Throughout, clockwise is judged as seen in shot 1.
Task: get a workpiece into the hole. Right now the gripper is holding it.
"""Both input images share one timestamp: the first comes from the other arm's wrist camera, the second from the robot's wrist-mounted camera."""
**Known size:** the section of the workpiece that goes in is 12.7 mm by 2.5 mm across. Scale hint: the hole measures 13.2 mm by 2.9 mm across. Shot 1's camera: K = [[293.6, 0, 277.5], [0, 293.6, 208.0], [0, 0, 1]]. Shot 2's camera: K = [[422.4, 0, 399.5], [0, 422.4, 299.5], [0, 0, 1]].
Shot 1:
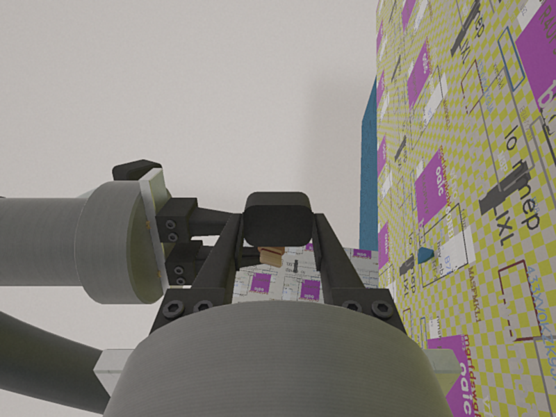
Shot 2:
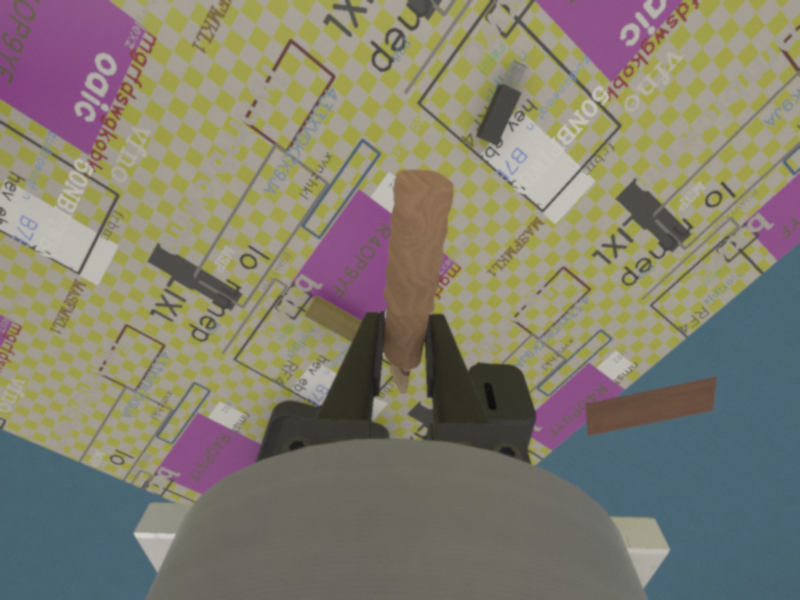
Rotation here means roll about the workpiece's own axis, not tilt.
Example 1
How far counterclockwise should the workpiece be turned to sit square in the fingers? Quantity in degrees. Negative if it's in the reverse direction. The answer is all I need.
21
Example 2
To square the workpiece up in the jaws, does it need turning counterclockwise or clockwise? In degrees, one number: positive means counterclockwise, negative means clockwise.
21
